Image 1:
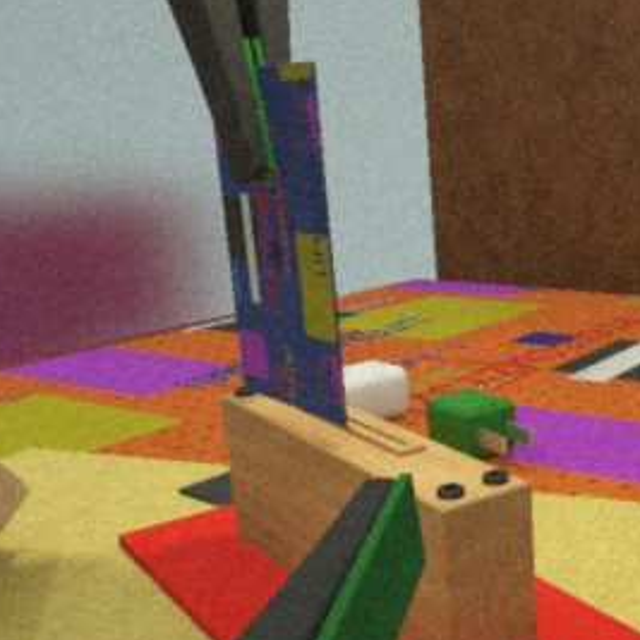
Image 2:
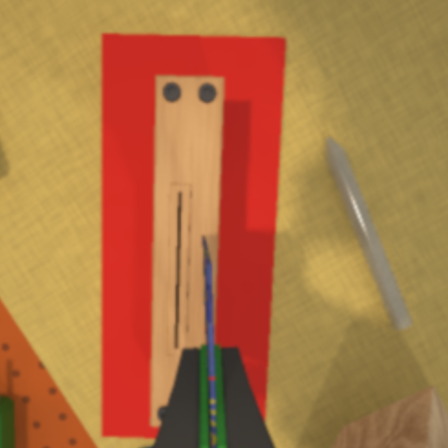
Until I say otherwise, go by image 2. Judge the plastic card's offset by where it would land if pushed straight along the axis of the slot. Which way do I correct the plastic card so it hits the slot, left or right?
left

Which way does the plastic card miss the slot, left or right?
right

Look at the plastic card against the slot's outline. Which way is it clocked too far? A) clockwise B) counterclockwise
B

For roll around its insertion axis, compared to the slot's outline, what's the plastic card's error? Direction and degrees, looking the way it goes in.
Counterclockwise 4°

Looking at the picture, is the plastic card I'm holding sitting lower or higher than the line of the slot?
lower
